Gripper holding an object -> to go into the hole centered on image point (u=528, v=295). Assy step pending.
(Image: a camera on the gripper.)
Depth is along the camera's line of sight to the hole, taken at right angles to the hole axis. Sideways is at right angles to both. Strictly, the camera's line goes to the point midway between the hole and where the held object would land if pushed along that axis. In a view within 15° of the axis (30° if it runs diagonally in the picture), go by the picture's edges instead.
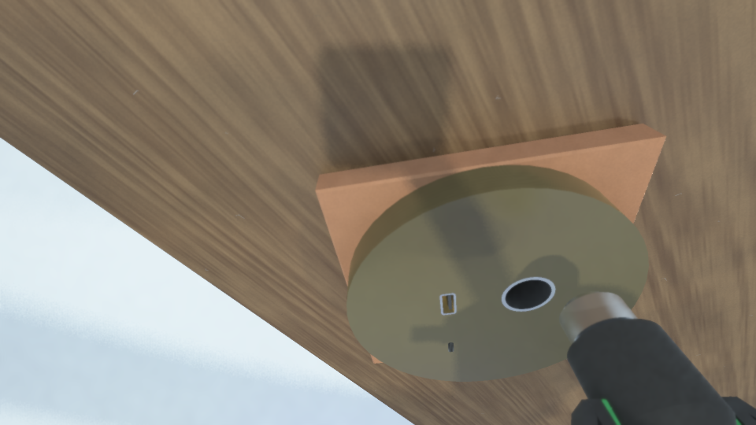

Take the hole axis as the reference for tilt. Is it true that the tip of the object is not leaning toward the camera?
Yes
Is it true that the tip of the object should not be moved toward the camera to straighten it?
No
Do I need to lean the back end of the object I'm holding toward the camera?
No.
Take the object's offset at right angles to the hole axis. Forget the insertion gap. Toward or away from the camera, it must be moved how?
Away from the camera
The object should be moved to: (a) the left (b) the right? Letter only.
a
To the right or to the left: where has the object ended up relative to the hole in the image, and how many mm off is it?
To the right, 15.2 mm
